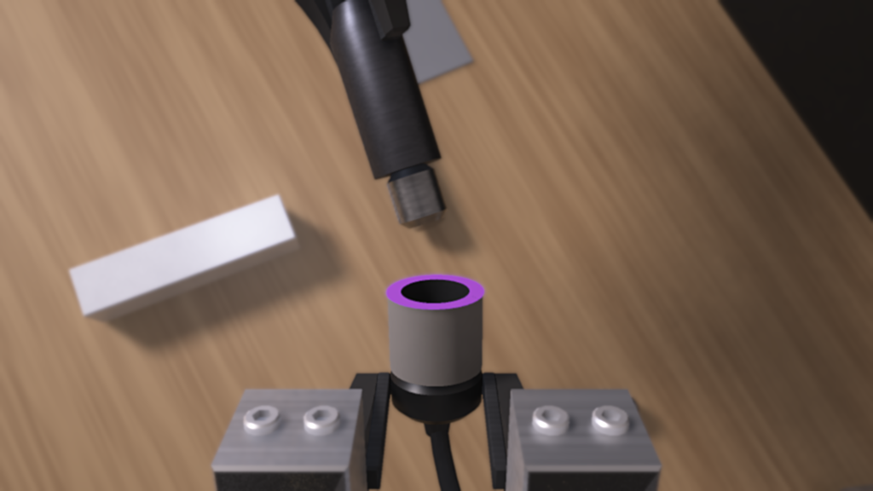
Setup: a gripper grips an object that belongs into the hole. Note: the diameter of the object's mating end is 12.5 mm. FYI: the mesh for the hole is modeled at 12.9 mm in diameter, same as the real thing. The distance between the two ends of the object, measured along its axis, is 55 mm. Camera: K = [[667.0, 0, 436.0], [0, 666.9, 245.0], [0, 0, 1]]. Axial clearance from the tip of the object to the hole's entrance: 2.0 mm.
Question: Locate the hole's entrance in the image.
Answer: [435, 290]
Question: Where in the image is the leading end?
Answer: [425, 223]
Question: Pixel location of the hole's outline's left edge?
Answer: [400, 291]
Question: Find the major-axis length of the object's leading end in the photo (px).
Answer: 35 px
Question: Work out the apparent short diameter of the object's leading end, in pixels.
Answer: 1 px
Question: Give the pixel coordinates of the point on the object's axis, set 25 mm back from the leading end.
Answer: [394, 125]
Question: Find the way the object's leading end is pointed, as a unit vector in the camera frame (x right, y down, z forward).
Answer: [0.30, 0.95, 0.07]
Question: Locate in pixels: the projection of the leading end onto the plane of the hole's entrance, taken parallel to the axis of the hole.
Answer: [425, 231]
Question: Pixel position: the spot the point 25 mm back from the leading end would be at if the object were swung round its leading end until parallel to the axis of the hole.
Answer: [423, 120]
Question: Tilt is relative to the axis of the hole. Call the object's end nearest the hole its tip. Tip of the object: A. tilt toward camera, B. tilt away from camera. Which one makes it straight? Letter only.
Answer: B
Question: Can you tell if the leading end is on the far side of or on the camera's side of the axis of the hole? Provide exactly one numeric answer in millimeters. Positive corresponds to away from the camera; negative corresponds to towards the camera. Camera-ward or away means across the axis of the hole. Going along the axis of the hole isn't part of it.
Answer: 42
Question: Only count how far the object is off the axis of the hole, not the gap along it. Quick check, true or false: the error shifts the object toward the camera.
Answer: False
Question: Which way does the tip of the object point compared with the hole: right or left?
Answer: Right
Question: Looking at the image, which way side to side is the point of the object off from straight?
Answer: Right
